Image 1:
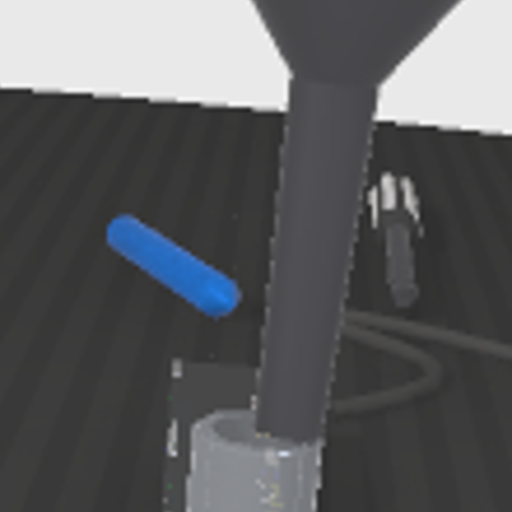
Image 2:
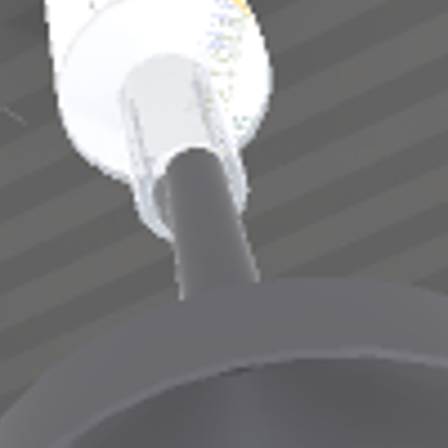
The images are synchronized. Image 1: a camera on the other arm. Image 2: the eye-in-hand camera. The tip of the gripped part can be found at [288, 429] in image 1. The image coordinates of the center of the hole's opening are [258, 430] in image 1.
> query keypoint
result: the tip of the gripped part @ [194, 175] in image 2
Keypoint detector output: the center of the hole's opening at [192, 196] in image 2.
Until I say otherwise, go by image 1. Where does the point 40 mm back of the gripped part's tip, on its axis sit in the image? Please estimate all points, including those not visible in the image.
[335, 81]
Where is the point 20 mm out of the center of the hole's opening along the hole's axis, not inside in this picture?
[274, 261]
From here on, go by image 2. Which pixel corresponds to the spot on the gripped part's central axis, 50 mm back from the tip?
[243, 395]
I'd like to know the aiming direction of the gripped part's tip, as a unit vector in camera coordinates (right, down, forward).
[0.03, -0.58, 0.81]
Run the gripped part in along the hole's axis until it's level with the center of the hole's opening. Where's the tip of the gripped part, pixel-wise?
[193, 171]
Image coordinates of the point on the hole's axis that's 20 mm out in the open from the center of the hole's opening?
[212, 276]
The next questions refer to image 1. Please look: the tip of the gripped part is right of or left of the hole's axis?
Right
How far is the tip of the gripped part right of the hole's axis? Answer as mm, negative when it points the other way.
3.4
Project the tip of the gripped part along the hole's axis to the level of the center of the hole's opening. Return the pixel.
[287, 438]
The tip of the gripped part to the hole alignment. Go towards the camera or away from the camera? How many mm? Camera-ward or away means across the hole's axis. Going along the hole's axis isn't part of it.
Away, 1.6 mm
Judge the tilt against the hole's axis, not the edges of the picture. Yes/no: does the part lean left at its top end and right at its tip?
no
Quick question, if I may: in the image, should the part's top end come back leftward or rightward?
It should come back 1.8° leftward.
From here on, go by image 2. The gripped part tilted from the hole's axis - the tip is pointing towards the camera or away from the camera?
Away
